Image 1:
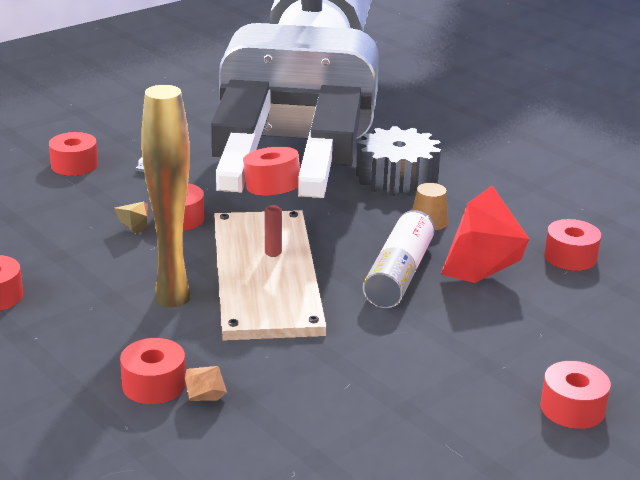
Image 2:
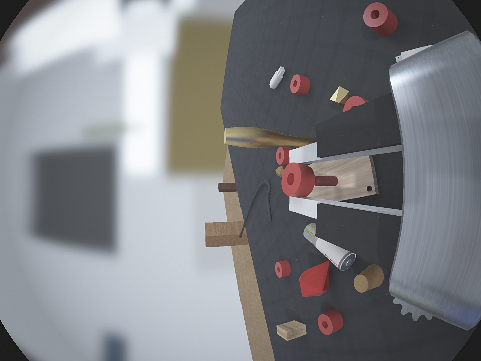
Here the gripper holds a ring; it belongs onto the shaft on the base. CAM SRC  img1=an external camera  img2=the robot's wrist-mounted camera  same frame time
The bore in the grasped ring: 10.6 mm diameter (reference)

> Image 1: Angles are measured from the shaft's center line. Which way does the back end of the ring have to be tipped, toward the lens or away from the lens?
Toward the lens
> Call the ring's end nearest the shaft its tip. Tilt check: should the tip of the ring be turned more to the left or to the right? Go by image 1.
left
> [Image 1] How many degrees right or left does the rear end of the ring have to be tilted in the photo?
7° right.
